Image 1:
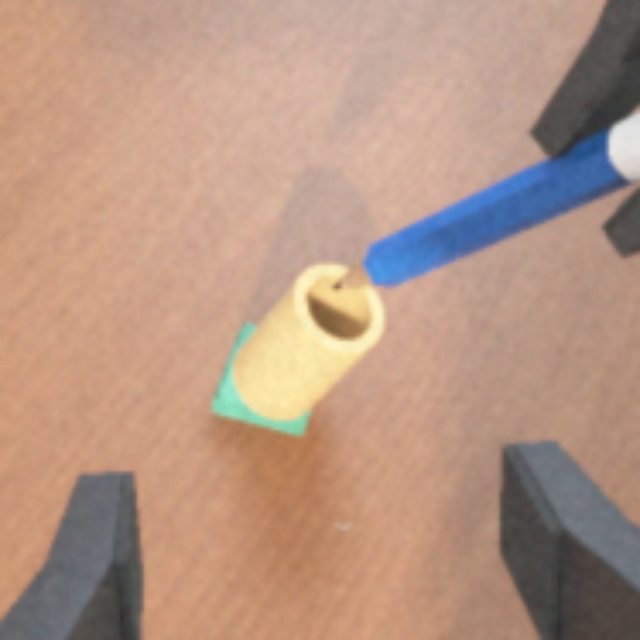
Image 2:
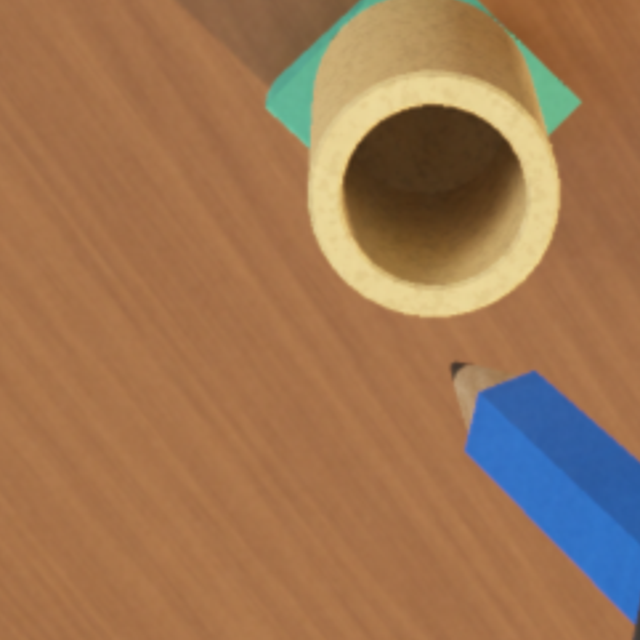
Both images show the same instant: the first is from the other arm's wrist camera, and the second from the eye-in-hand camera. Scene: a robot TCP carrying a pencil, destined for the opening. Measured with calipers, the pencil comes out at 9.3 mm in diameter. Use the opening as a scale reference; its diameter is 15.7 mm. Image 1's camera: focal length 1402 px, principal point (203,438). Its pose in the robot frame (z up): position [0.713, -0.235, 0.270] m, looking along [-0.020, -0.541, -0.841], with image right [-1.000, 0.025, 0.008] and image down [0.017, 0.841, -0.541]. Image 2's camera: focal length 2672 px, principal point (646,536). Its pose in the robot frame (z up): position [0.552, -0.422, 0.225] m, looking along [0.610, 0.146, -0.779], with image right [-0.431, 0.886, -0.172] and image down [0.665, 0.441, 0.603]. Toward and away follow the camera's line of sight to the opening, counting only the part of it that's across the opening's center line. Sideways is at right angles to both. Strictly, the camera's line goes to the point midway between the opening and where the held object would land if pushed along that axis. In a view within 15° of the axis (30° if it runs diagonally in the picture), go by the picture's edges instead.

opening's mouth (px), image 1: (340,307)
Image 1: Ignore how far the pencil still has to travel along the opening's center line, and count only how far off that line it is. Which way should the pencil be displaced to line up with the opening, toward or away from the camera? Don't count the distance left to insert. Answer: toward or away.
away
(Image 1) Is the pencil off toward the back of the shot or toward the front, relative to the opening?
Toward the front
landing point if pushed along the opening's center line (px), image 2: (449,314)
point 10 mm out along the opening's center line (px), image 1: (362,283)
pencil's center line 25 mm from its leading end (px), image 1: (409,253)
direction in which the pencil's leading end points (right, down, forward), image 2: [-0.36, -0.34, 0.87]
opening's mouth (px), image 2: (434,196)
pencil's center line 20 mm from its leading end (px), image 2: (536,443)
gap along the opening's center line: 14.2 mm
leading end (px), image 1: (334,287)
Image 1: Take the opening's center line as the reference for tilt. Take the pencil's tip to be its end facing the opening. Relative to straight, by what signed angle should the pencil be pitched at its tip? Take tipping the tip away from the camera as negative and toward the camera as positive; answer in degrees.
+6°
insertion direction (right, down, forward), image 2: [-0.10, -0.38, 0.92]
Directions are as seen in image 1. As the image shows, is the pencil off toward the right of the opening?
No
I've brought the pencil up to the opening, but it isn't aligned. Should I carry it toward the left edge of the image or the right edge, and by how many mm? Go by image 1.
The right edge, 3.6 mm
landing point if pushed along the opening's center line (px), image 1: (303,321)
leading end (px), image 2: (455,366)
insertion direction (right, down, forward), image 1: [-0.37, 0.40, 0.84]
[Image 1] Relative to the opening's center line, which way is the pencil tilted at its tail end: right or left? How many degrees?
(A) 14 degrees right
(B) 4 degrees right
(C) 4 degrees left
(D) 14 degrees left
A
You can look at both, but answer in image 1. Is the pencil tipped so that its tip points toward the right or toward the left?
Its tip points toward the left.
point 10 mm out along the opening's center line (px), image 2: (438,229)
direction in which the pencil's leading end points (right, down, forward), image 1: [-0.48, 0.16, 0.86]
